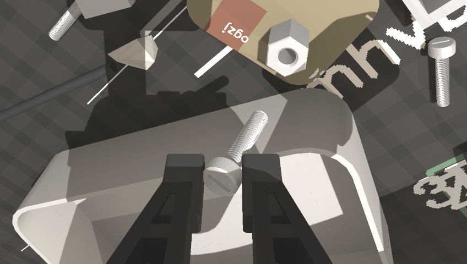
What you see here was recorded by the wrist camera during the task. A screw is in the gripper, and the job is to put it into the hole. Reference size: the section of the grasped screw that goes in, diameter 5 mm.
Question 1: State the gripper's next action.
Tilt the screw's back end 15° right, pivoting on its tip. Shift the screw 0.006 m right and 0.003 m to the near side. Then push it straight in.
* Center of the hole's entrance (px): (286, 57)
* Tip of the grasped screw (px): (260, 116)
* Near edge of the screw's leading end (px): (261, 110)
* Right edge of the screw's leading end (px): (268, 119)
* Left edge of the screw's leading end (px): (252, 114)
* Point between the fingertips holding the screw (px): (223, 162)
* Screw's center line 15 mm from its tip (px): (240, 149)
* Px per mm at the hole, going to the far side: 2.7
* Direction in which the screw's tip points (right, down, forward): [0.40, -0.59, 0.71]
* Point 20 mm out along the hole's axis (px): (283, 90)
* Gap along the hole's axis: 0.030 m
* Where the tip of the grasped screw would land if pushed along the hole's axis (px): (268, 64)
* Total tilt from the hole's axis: 15°
